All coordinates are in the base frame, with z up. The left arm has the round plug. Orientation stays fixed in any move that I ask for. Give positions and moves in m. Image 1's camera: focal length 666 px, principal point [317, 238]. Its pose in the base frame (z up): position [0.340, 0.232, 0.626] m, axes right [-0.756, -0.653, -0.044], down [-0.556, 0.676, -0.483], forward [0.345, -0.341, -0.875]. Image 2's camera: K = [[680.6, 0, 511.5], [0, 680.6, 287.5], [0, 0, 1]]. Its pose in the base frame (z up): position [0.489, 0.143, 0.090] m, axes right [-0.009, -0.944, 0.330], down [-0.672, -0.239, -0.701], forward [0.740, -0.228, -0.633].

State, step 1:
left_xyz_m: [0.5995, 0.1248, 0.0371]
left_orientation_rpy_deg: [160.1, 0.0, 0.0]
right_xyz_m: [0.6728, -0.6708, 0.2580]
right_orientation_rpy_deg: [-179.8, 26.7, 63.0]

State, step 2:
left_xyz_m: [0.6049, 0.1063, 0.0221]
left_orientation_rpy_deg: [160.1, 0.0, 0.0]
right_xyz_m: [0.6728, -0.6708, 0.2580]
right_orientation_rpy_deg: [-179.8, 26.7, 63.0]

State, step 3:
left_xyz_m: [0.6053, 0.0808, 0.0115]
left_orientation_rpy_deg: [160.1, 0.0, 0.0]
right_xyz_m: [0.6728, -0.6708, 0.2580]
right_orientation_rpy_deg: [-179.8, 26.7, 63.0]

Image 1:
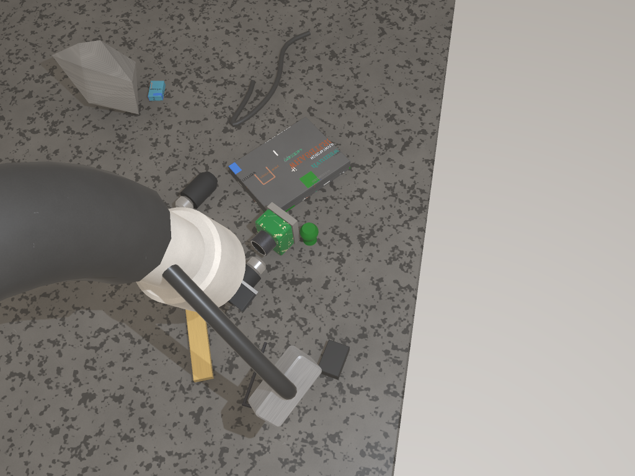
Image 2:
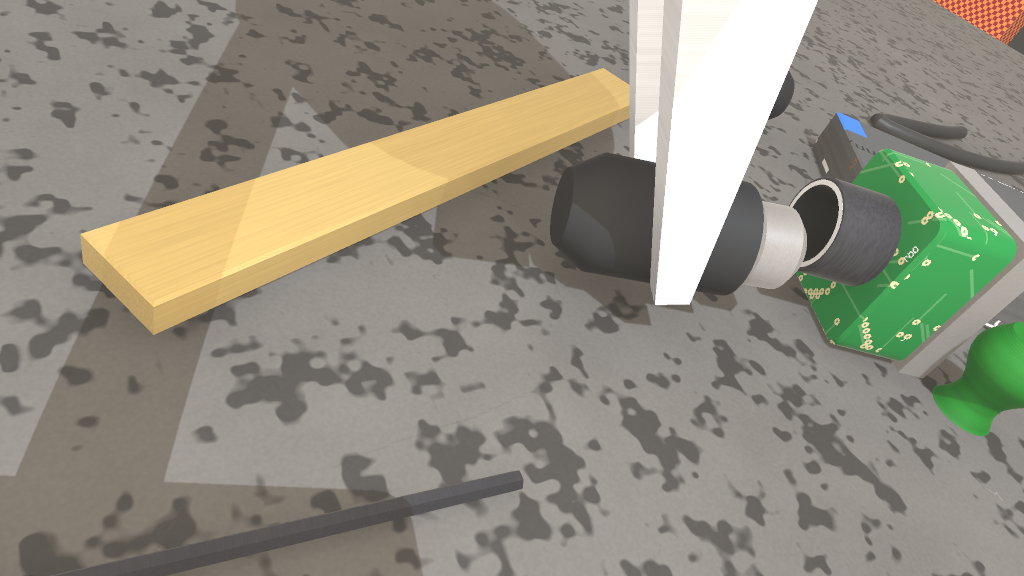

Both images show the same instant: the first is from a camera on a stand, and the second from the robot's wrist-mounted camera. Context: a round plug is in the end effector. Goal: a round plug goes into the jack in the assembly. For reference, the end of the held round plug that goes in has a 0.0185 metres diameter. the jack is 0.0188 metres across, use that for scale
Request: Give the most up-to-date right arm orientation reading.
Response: [-179.8, 26.7, 63.0]

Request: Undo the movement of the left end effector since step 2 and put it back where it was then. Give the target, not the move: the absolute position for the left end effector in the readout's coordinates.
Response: [0.6049, 0.1063, 0.0221]
